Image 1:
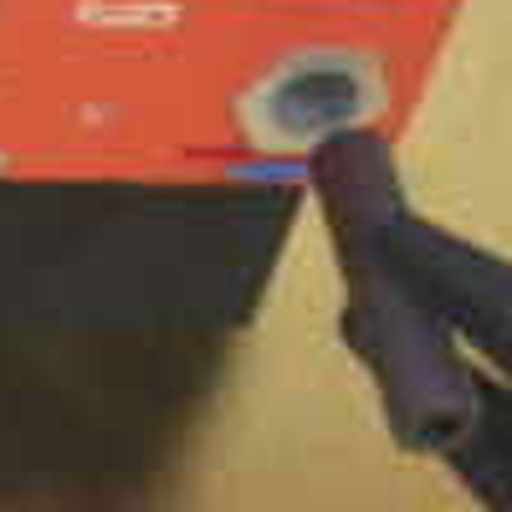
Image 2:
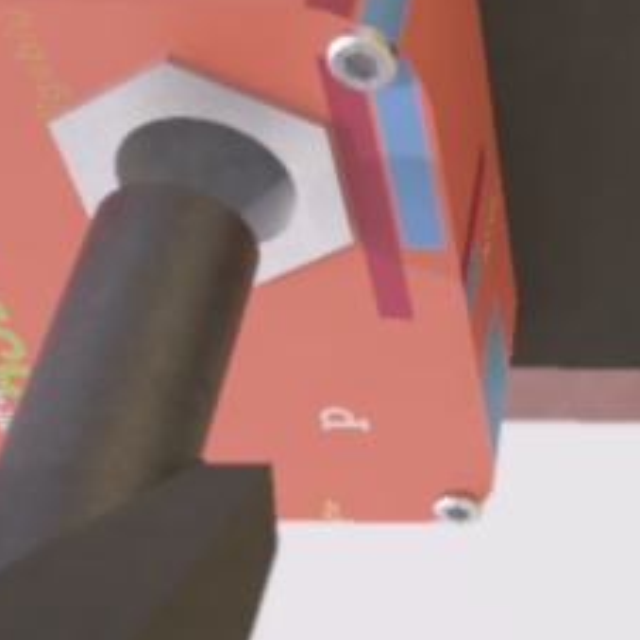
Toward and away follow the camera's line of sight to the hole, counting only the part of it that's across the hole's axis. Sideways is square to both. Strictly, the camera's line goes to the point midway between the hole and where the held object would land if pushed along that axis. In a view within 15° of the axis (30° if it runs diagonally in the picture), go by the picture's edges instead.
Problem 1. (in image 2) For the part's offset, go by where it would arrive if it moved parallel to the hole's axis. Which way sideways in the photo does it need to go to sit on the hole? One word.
right
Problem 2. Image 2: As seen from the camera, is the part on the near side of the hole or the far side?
near
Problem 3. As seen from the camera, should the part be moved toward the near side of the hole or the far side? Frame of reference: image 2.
far
